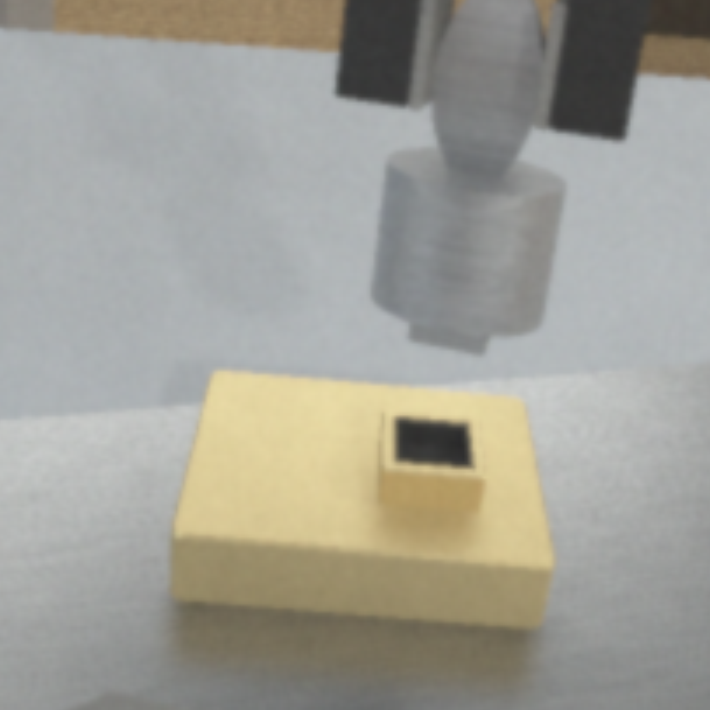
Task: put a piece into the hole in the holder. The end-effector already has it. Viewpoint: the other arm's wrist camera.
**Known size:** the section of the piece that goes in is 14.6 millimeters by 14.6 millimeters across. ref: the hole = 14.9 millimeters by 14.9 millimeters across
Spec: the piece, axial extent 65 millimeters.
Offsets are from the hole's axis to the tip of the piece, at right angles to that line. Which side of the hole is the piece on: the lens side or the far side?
the lens side
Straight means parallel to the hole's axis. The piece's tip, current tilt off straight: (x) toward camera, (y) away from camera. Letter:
x
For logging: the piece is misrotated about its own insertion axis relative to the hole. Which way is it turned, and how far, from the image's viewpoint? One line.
clockwise 13.0 degrees
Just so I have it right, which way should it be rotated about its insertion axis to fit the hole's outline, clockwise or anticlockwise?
Anticlockwise
